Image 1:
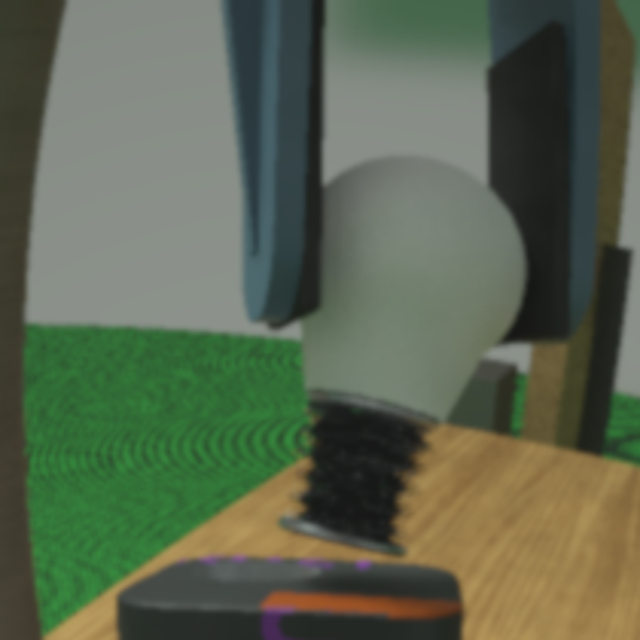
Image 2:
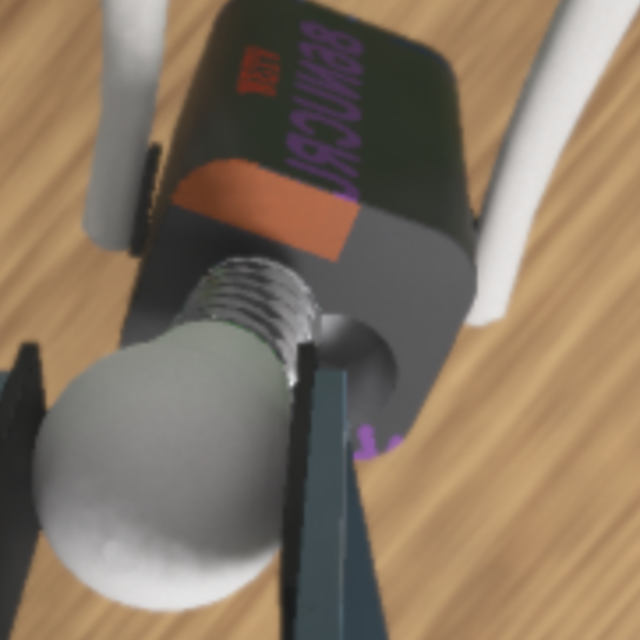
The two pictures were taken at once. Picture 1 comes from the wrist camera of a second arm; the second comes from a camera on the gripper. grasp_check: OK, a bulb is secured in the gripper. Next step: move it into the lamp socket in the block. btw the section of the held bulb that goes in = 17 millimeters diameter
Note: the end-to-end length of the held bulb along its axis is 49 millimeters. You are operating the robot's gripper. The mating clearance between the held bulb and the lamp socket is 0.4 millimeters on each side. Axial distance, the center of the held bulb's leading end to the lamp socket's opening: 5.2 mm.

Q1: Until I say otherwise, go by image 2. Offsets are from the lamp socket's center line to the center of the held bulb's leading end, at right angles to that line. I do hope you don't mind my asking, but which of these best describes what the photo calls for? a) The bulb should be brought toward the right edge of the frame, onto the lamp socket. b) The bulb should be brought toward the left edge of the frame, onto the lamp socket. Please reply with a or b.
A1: a

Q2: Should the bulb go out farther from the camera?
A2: Yes

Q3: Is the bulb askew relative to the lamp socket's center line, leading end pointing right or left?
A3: Right

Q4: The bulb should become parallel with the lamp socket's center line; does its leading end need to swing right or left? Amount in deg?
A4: 12° left

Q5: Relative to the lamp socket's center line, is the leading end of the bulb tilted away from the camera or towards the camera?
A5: Towards

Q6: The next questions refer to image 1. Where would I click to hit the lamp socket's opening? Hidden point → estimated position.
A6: (254, 570)

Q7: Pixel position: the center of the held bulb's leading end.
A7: (341, 542)

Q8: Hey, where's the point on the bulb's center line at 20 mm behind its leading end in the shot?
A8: (379, 383)

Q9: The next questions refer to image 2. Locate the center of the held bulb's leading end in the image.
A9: (259, 312)

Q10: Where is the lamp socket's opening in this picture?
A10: (329, 373)

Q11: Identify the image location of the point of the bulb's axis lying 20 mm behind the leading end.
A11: (210, 398)

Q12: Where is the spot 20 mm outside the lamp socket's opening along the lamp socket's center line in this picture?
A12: (325, 460)

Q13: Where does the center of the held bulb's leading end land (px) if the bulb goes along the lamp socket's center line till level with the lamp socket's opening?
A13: (261, 291)

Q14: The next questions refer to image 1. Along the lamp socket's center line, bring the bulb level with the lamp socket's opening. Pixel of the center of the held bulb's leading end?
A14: (340, 583)

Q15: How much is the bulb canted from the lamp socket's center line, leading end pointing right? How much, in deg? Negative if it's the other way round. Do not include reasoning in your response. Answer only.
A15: -12
